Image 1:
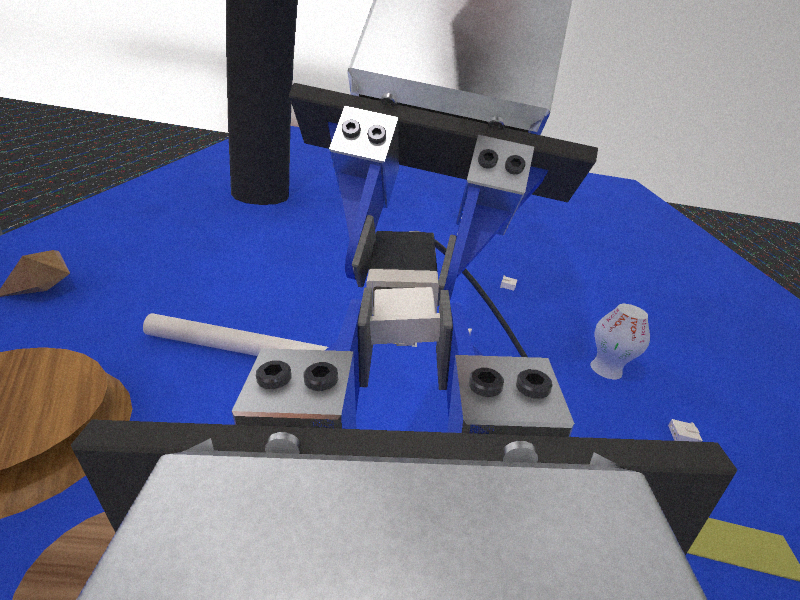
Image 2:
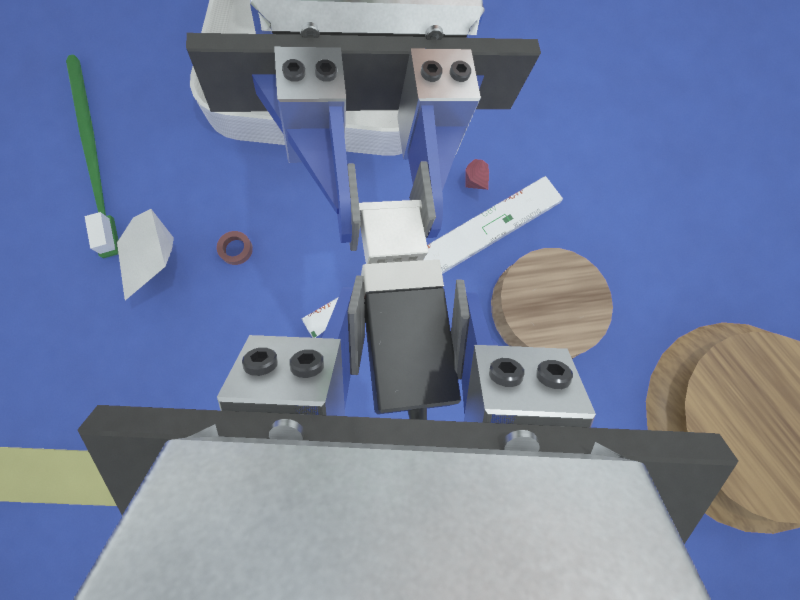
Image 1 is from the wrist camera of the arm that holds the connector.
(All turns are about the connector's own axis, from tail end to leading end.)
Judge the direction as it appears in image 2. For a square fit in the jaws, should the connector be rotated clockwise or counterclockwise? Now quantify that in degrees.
counterclockwise, 4°
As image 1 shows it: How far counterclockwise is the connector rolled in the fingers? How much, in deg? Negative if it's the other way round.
+4
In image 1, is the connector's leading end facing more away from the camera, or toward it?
away
